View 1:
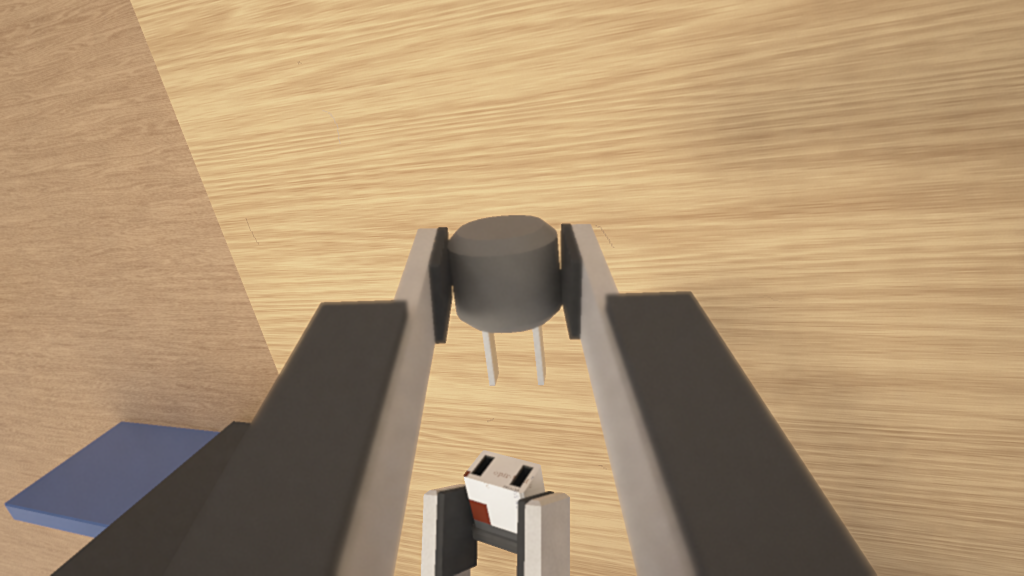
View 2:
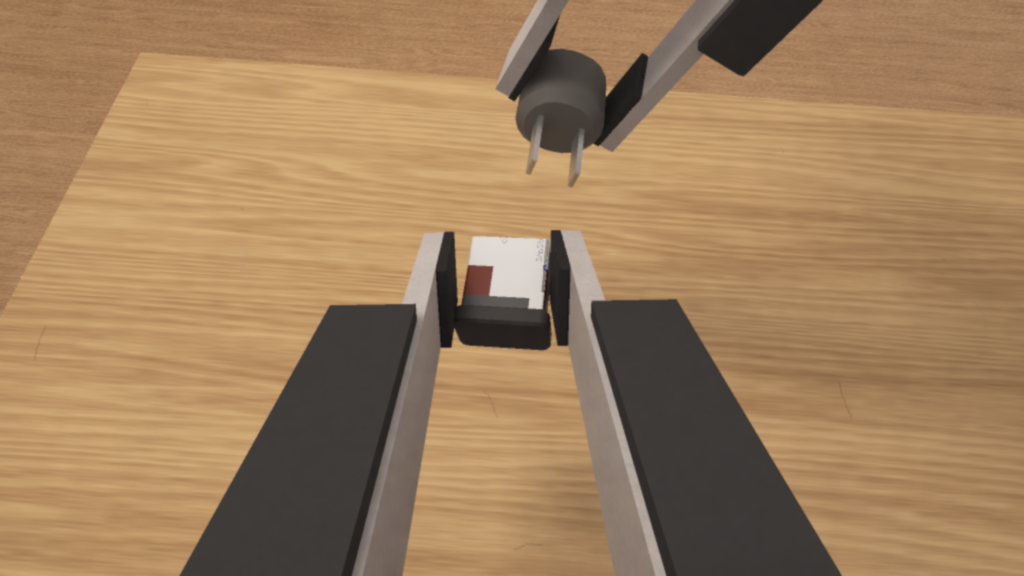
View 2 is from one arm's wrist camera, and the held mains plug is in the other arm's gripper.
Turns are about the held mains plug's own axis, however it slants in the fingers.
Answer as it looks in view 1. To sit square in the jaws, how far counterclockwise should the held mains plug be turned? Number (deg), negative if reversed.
9
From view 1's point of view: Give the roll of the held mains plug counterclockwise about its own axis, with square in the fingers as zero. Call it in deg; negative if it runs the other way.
-9
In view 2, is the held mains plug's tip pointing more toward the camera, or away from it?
toward
